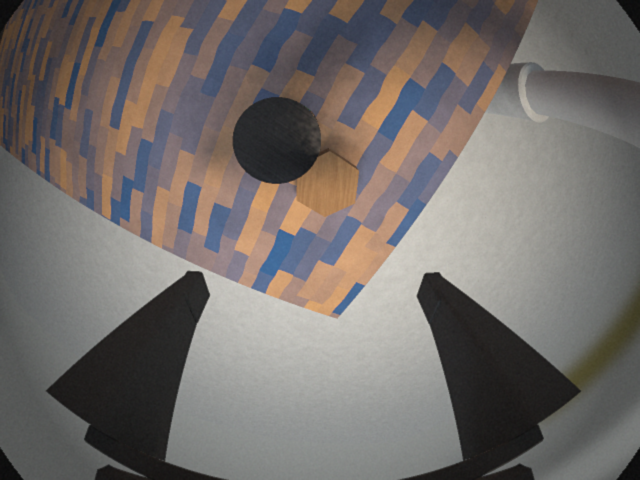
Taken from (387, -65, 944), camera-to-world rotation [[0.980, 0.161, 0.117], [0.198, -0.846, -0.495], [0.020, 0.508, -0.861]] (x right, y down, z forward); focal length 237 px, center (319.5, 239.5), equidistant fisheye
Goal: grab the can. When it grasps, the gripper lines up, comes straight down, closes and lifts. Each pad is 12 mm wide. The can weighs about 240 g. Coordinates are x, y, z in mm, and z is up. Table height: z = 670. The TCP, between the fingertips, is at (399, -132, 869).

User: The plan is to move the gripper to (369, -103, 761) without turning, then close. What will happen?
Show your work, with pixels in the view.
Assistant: Open fingertips: (223, 159) and (344, 157)
Their height above the table: 91 mm
Way in: clear.
The fingers overlap it by 43 mm from their tips.
Width at the pads: 48 mm
Once gripped, the pads press on it about 15° from head-on.
Weight: about 240 g
Center of mass: (288, 132), 18 mm horizontally from the middle of where it's gripped
The pads can hold that.
Answer: It's held firmly, and lifts cleanly.

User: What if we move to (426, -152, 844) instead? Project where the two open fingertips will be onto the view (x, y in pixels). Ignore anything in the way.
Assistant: (268, 289) and (427, 286)

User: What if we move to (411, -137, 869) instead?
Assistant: (231, 296) and (433, 294)
